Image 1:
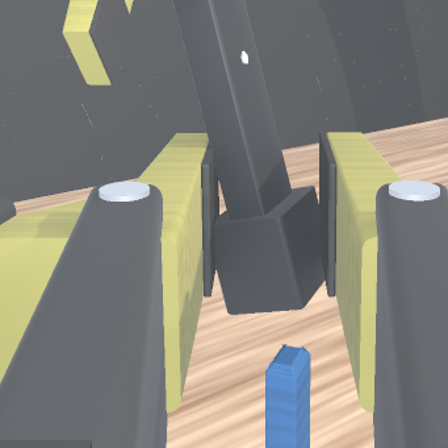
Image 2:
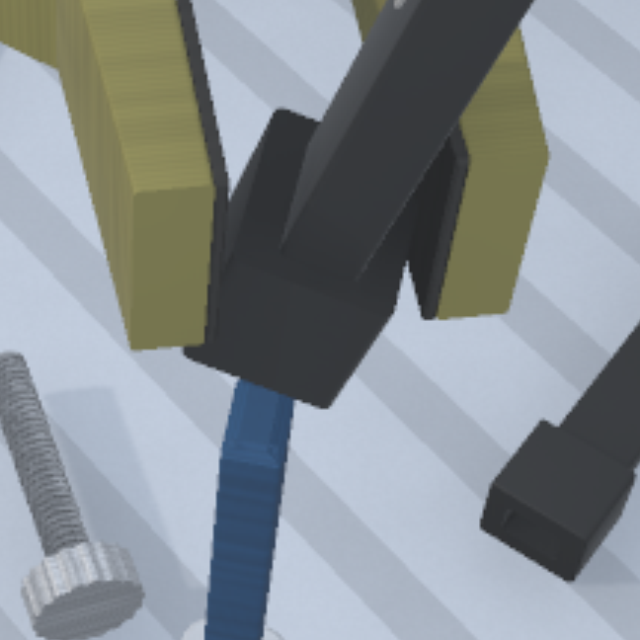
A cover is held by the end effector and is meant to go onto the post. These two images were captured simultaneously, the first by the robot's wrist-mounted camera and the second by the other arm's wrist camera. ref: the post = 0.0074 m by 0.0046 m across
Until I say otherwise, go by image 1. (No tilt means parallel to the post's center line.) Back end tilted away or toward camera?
away

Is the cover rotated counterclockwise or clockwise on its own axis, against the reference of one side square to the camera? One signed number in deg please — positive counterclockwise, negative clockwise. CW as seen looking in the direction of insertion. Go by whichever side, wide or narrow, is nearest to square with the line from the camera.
-26

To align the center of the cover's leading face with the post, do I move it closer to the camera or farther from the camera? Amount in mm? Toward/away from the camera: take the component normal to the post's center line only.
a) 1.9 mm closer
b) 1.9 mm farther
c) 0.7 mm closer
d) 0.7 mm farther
b

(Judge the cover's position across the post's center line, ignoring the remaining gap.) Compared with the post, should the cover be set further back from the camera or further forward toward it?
Further back

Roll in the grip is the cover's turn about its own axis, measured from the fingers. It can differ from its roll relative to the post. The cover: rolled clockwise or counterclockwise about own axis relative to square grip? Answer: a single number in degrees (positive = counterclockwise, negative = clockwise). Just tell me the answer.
-23

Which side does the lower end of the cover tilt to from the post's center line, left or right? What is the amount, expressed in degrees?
right, 14°

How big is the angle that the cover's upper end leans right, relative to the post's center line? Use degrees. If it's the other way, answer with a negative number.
-14

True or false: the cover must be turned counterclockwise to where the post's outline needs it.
True

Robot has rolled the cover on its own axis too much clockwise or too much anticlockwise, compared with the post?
clockwise

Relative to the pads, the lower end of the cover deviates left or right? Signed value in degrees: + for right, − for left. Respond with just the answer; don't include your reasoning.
14

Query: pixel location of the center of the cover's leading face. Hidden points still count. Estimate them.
x=283, y=291

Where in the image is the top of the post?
x=288, y=355

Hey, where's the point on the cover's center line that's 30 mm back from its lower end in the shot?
x=229, y=79

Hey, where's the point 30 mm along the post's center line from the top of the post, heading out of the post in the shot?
x=288, y=150

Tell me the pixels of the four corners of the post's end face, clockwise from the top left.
x=283, y=342, x=307, y=346, x=293, y=369, x=268, y=364

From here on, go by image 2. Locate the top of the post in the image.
x=259, y=414

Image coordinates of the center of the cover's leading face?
x=274, y=309

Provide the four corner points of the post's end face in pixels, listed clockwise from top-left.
x=242, y=376, x=290, y=384, x=276, y=453, x=227, y=444

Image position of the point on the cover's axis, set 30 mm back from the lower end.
x=432, y=39

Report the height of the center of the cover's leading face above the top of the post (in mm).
10.6 mm

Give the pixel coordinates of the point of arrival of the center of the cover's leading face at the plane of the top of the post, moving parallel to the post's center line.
x=264, y=393

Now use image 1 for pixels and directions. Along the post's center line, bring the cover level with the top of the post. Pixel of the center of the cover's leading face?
x=283, y=362

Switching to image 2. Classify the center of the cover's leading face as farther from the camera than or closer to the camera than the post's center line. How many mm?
farther, 2.0 mm

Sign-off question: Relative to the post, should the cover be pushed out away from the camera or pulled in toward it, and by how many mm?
In toward the camera, 2.0 mm

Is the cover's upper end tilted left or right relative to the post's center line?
right

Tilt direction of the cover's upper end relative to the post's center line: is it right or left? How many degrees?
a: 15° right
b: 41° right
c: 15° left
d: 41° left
a
